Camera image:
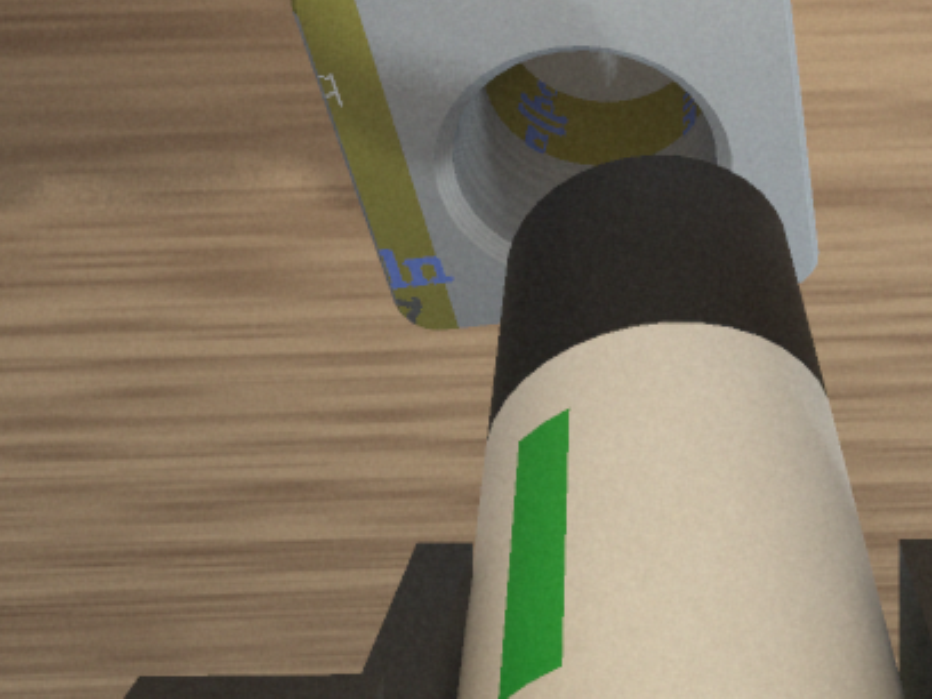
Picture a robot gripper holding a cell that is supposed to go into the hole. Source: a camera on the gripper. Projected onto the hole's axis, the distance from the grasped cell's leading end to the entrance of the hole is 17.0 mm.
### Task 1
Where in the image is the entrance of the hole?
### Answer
(584, 172)
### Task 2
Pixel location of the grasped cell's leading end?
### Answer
(649, 266)
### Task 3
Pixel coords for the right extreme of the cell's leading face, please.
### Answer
(786, 266)
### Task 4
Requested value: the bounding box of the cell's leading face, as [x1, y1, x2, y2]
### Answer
[507, 152, 787, 368]
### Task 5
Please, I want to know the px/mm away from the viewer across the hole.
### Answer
6.0
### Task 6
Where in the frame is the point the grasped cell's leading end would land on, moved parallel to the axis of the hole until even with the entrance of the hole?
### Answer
(653, 169)
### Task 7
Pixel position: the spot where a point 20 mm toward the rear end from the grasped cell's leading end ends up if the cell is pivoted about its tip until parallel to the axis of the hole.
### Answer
(643, 424)
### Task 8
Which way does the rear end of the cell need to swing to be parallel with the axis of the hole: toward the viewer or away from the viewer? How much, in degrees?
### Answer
1° away
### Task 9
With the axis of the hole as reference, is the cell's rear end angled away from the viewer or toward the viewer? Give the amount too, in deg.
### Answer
1° toward
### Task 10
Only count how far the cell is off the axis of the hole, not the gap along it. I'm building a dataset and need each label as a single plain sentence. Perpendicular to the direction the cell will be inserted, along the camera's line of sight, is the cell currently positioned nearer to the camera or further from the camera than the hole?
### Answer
It is positioned nearer to the camera.
